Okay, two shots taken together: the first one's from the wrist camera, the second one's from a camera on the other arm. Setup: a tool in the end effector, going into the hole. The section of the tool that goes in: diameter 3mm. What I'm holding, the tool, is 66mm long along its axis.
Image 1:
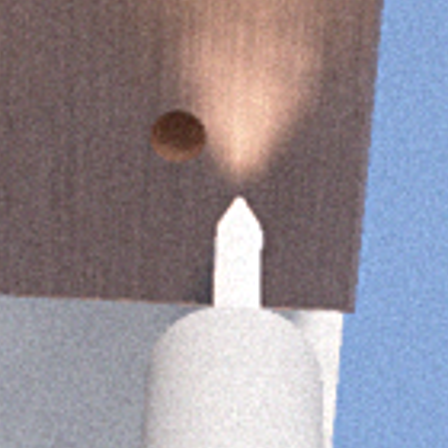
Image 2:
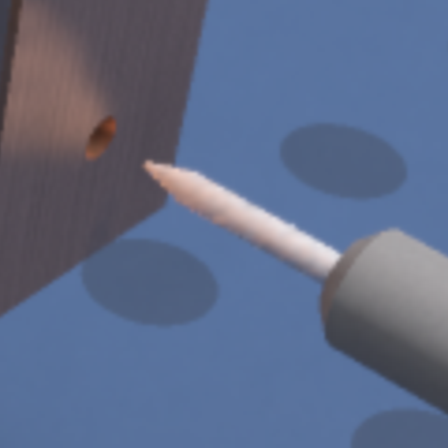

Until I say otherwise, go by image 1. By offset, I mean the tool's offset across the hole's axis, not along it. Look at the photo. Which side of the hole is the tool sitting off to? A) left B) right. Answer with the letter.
B
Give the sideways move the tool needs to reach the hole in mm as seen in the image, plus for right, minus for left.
-4.7 mm
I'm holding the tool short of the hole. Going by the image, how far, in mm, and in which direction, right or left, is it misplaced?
4.7 mm, right
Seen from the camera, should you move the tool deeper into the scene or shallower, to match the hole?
Shallower
